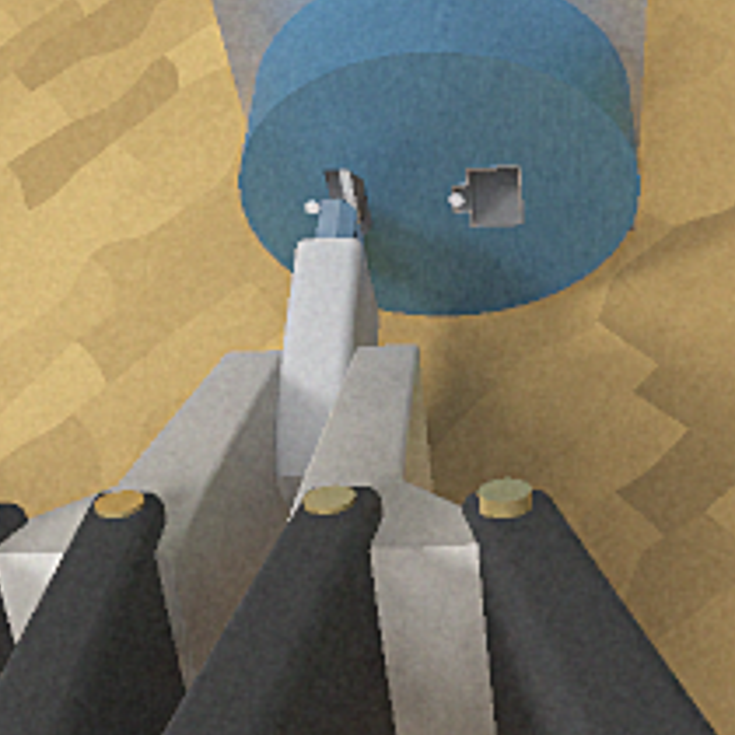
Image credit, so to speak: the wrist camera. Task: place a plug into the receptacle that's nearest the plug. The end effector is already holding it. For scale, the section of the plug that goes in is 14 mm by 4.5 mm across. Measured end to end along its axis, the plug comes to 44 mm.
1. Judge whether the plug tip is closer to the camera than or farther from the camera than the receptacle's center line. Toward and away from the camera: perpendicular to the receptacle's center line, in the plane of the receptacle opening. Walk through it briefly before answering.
Tip at (345, 230), receptacle at (350, 204)
Gap along the axis ≈ 2.3 mm
Pushed straight in, it lands at (346, 217)
Its miss has a component of 13.6 px farther from the camera
Scale that way ≈ 4.51 px/mm
Offset = 13.6 / 4.51 = 3.0 mm
Final answer: farther
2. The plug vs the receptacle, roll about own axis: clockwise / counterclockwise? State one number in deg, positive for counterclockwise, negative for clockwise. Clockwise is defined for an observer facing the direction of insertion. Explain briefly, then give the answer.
Across its tip, its midline runs from (330, 230) to (361, 229)
Matched to the receptacle, that would run from (330, 230) to (361, 229)
So it's rolled about 0°
Final answer: 0
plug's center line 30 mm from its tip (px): (326, 411)
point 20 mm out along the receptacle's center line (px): (340, 321)
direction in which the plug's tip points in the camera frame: [-0.06, -0.79, 0.61]
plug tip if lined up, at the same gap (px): (349, 217)
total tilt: 2°
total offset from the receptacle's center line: 3.0 mm
